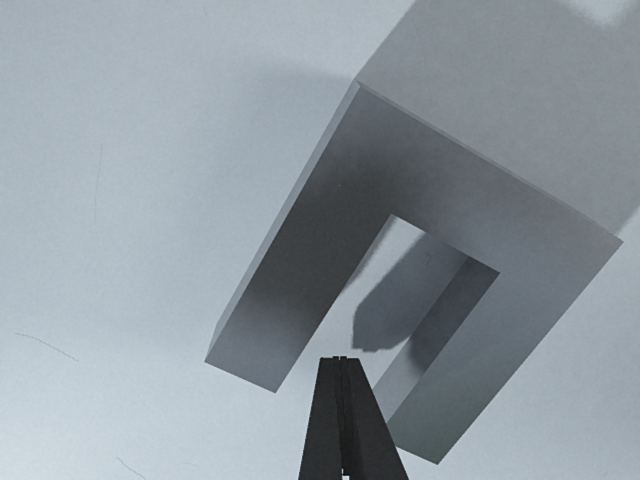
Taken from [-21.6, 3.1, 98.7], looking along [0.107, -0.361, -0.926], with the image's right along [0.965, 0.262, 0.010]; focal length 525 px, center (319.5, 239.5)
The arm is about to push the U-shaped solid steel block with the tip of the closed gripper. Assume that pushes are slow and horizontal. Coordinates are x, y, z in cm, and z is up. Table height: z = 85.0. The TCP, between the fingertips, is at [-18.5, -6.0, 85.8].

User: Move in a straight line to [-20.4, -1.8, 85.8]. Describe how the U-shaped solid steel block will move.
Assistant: It slides, and turns clockwise by about 30° (seen from above).
